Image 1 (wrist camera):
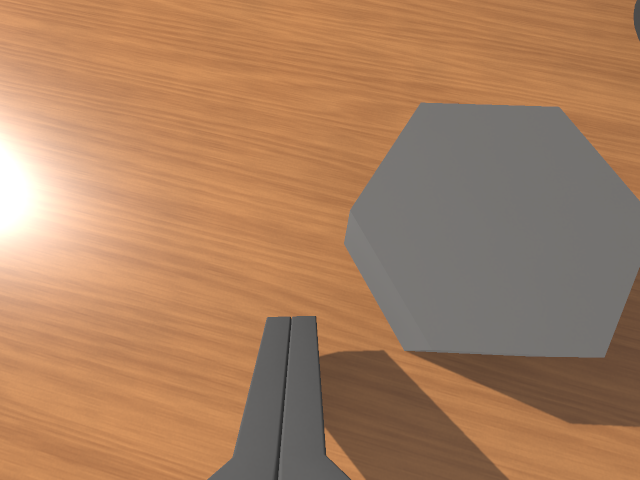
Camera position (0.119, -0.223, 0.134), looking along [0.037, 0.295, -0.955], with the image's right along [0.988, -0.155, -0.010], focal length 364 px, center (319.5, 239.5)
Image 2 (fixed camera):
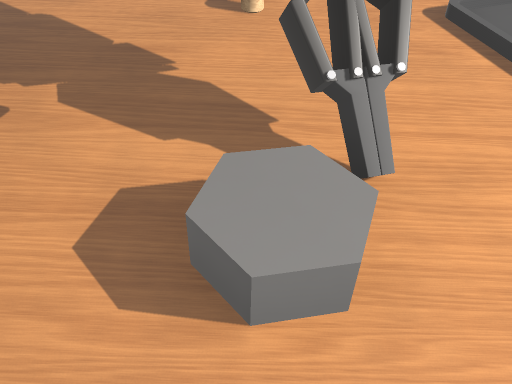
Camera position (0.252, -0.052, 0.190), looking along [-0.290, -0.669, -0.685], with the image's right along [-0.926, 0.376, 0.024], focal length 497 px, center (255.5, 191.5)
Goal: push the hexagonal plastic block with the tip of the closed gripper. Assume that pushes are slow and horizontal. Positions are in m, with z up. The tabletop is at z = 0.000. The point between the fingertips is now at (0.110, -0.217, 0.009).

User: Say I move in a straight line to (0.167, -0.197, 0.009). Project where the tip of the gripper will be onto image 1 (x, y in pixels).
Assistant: (446, 257)

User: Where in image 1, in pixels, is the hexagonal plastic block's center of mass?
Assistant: (478, 234)

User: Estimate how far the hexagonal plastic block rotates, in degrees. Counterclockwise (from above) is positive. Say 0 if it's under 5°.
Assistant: 0
